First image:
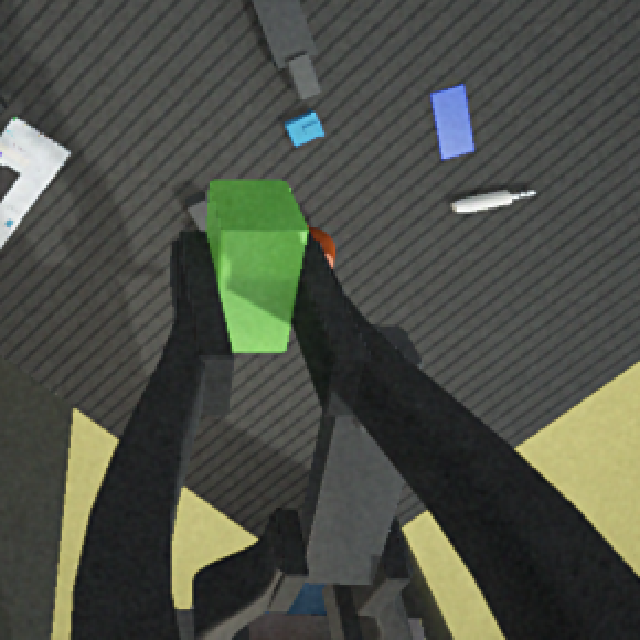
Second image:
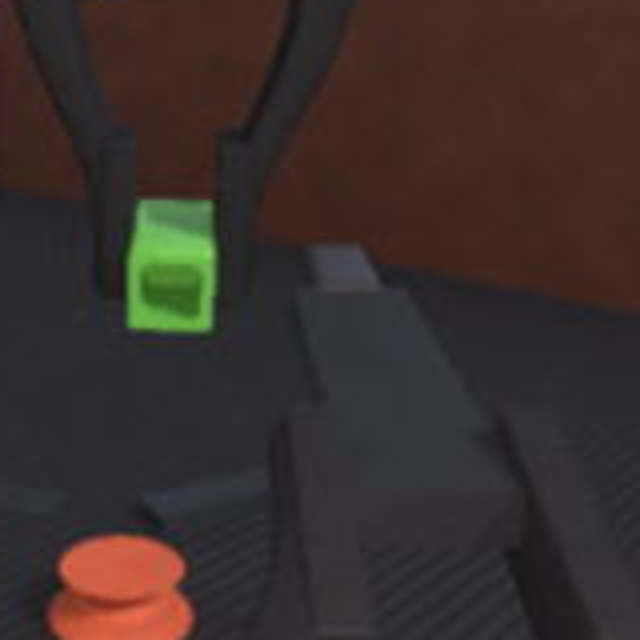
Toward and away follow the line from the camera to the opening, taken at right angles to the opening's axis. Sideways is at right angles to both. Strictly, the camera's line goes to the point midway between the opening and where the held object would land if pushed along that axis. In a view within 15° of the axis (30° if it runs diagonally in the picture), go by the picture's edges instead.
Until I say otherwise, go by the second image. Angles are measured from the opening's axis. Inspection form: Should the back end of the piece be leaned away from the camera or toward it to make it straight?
The back end should be leaned 2° away from the camera.
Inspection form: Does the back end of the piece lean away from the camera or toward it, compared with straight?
The back end leans 2° toward the camera.
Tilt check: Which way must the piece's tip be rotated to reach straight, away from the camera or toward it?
The tip must be rotated 2° toward the camera.
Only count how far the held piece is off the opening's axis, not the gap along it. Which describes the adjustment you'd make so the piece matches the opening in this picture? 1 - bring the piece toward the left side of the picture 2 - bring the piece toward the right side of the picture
1
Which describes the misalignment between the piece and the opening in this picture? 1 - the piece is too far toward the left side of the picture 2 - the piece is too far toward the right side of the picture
2
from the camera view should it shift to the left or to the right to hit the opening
to the left
